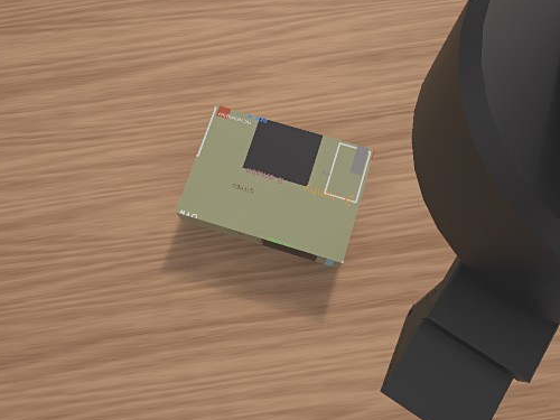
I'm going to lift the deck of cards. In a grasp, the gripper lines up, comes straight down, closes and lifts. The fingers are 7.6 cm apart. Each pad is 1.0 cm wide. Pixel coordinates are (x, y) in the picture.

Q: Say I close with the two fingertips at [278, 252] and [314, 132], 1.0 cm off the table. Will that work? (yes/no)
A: yes
